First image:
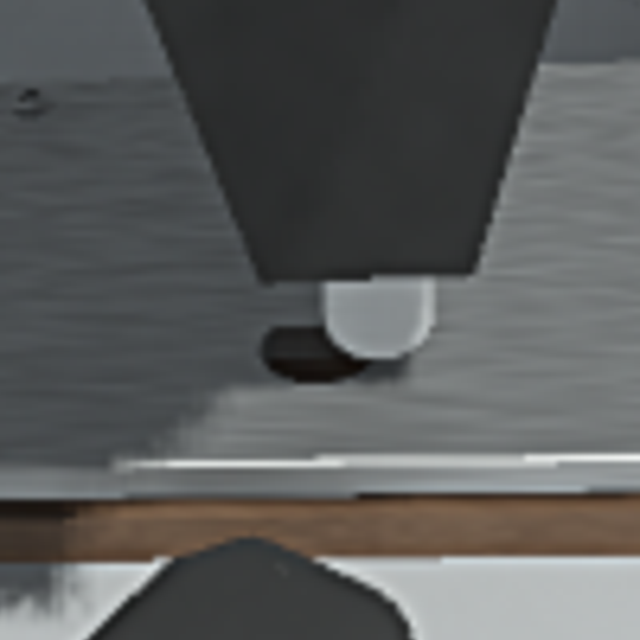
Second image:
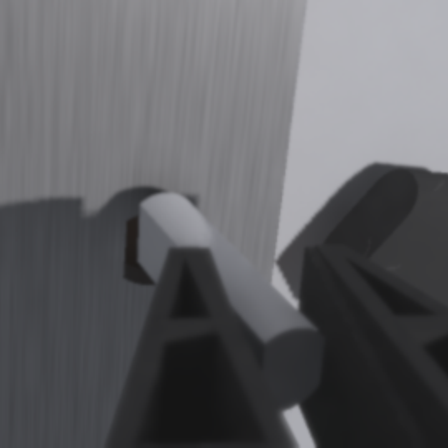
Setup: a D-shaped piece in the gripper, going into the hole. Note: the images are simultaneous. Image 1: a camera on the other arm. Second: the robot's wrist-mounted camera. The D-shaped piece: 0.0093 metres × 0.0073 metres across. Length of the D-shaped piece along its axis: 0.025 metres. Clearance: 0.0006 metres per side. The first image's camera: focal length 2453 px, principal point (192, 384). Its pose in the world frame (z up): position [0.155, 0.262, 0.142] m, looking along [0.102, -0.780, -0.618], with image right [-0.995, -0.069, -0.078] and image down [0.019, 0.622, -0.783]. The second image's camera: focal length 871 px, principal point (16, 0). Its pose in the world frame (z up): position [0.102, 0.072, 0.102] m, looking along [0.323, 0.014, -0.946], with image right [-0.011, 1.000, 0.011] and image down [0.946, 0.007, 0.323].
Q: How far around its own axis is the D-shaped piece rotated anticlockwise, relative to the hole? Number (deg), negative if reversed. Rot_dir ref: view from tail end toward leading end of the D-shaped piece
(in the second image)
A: 1
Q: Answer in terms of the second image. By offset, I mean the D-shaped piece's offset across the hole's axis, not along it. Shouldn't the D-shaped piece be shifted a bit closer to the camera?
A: No
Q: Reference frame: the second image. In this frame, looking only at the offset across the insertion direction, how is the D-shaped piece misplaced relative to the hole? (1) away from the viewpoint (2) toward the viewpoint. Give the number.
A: 2
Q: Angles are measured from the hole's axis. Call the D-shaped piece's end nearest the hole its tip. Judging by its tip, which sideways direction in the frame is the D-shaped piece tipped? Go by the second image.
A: Left
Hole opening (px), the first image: (318, 347)
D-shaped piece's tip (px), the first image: (378, 314)
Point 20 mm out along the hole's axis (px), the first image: (307, 156)
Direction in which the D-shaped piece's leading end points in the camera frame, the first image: [0.08, 0.55, 0.83]
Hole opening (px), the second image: (150, 249)
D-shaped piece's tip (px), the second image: (159, 228)
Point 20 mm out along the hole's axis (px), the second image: (181, 366)
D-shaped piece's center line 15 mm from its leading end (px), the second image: (228, 305)
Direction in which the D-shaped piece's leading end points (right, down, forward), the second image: [-0.32, -0.29, 0.90]
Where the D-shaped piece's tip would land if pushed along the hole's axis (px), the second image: (154, 211)
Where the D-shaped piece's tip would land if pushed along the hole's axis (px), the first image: (379, 347)
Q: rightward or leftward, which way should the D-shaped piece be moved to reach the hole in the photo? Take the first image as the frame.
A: leftward
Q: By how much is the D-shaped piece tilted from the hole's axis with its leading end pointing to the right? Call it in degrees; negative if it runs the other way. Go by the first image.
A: 0
